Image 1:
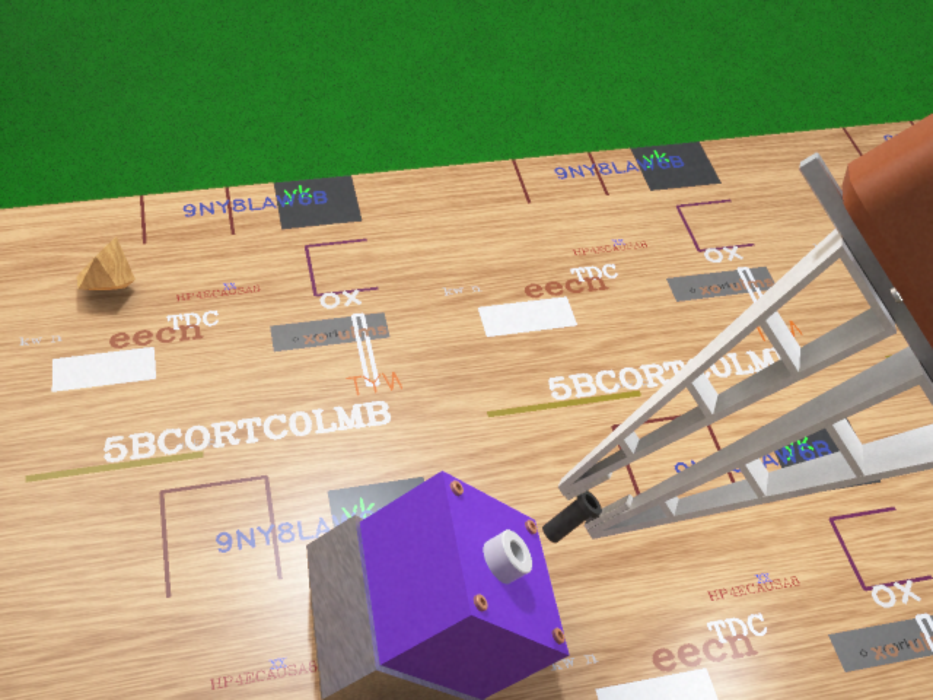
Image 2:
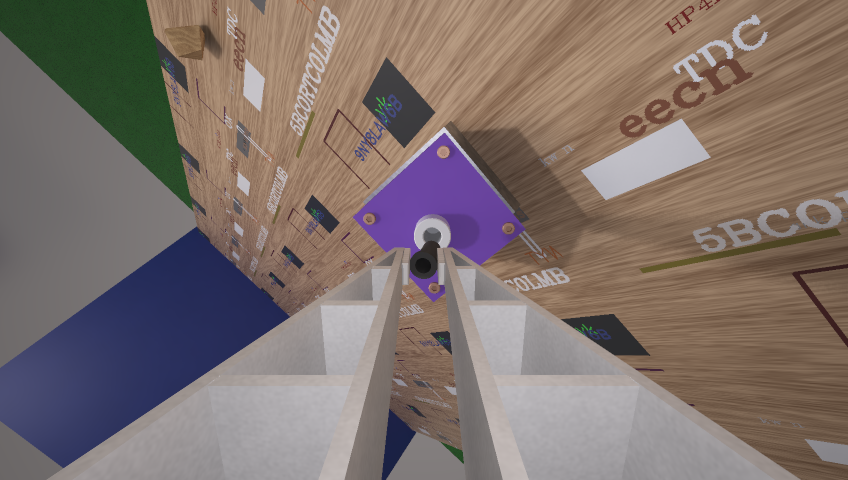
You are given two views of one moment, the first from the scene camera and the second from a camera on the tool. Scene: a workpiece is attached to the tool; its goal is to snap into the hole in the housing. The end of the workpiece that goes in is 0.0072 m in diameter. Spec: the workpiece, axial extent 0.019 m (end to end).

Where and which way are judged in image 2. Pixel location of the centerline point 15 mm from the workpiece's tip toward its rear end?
(425, 262)

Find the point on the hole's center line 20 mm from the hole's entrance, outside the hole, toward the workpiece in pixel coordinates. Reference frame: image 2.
(431, 250)

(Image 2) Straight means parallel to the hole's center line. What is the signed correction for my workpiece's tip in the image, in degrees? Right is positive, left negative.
-8°

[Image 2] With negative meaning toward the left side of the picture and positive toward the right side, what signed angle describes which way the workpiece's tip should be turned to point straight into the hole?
-8°

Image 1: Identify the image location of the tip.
(550, 534)

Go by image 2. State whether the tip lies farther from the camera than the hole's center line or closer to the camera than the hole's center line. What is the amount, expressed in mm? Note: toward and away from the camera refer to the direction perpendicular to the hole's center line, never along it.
farther, 1 mm

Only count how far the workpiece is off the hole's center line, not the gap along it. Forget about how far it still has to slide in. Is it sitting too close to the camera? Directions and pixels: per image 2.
No

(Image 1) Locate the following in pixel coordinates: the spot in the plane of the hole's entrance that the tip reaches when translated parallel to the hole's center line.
(517, 552)

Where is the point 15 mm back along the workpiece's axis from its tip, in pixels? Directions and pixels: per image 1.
(582, 508)

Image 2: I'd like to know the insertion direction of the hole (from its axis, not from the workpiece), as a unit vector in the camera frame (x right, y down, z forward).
[0.04, -0.28, 0.96]

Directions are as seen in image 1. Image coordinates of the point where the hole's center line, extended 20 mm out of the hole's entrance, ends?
(565, 524)

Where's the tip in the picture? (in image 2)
(431, 249)

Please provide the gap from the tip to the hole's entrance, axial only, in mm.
14 mm

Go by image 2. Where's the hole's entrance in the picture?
(432, 236)

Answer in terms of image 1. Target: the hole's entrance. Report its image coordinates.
(518, 551)

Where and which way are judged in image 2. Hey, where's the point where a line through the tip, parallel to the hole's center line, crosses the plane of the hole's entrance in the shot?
(432, 239)
